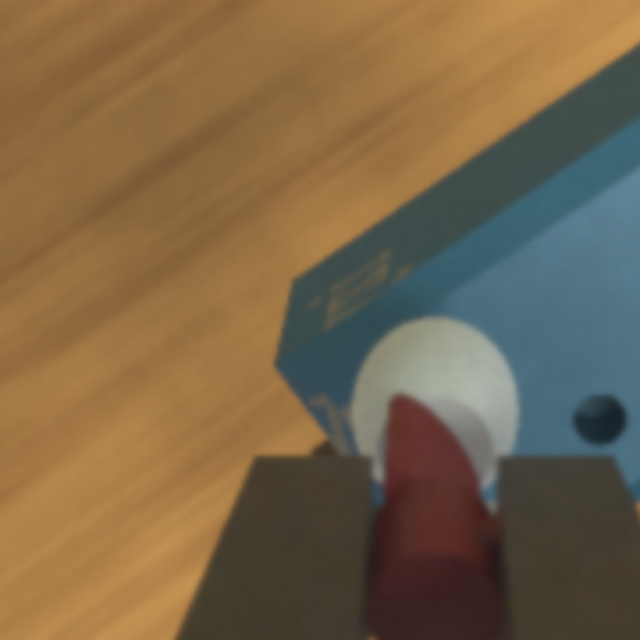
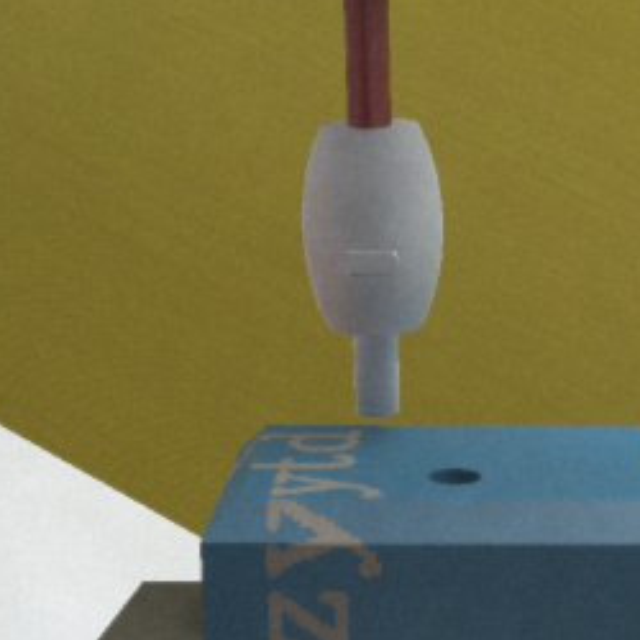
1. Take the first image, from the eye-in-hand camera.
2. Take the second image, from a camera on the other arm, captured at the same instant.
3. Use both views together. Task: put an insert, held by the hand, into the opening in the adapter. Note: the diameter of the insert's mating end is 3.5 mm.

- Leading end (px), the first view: (436, 341)
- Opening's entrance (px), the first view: (600, 419)
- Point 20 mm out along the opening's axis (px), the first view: (622, 518)
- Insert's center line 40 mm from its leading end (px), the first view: (434, 562)
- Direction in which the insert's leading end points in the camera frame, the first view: [-0.02, -0.35, 0.93]
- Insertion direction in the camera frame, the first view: [-0.03, -0.34, 0.94]
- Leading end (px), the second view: (377, 411)
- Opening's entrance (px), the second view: (454, 476)
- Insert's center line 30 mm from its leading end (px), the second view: (366, 18)
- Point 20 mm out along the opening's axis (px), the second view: (455, 201)
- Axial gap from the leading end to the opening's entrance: 1.7 mm
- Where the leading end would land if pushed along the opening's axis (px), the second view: (378, 431)
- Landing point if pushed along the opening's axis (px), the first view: (436, 334)
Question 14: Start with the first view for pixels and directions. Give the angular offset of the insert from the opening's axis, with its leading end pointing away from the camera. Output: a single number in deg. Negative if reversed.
-0.9
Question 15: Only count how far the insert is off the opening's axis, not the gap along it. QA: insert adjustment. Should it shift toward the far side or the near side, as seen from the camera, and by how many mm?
Far side, 8.0 mm
